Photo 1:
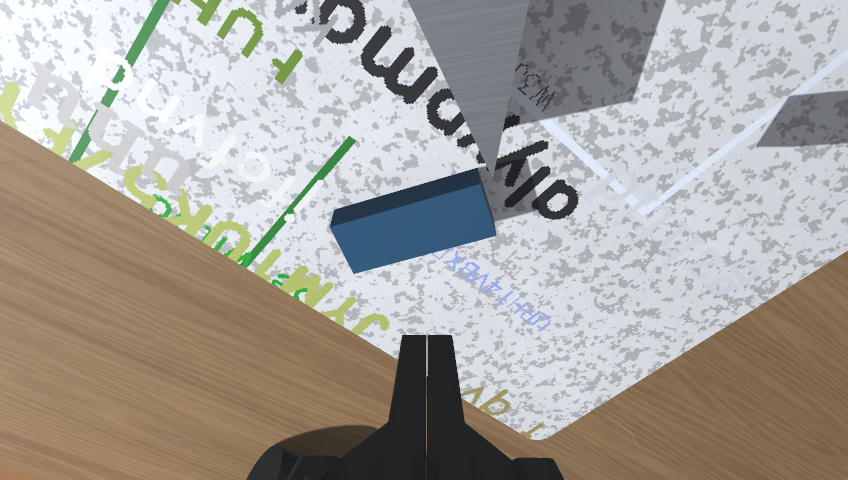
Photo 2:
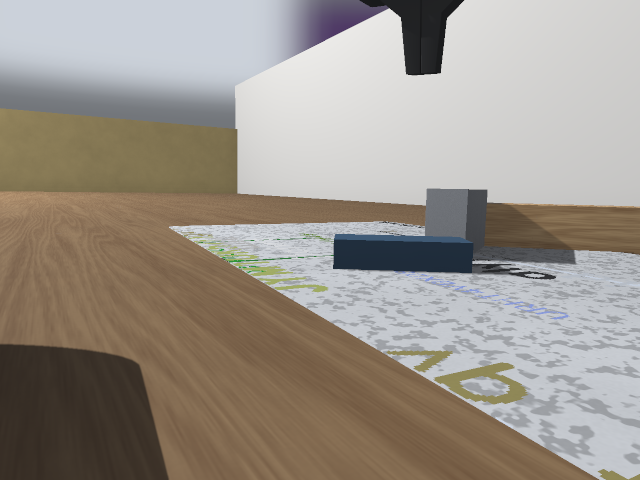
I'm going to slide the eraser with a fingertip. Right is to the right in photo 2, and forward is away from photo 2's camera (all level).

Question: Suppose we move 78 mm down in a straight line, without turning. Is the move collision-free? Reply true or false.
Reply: false
